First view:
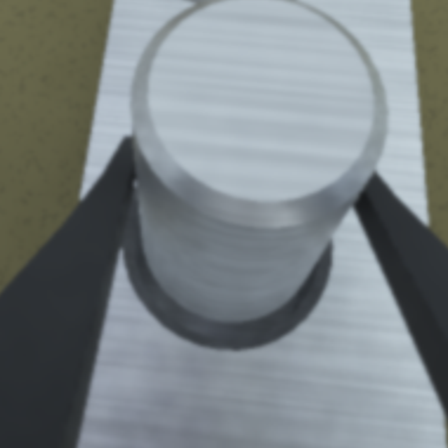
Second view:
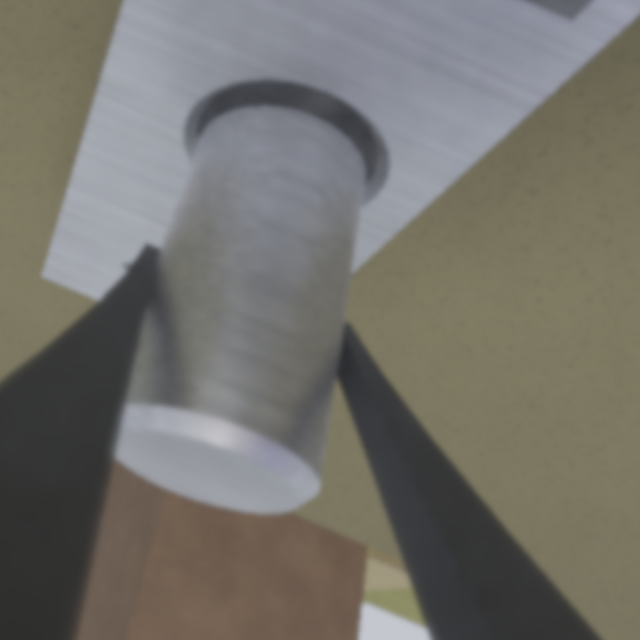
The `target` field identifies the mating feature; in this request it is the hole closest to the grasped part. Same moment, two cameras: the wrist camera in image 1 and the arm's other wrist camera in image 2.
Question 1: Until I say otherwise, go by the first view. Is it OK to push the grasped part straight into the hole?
Yes. It's lined up and straight, so slide it straight in.
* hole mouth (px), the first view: (226, 236)
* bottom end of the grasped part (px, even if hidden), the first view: (227, 233)
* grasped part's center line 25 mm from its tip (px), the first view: (239, 180)
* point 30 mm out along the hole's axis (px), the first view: (241, 171)
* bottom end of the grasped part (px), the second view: (281, 158)
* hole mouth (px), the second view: (282, 156)
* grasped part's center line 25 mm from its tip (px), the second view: (249, 282)
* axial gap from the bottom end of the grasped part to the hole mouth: 0.1 mm
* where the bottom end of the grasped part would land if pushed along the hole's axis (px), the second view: (281, 157)
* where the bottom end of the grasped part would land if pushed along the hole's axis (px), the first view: (227, 233)
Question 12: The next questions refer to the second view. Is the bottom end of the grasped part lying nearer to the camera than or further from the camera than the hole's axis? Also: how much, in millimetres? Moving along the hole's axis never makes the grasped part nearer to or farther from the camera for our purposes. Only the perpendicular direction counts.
0.4 mm further
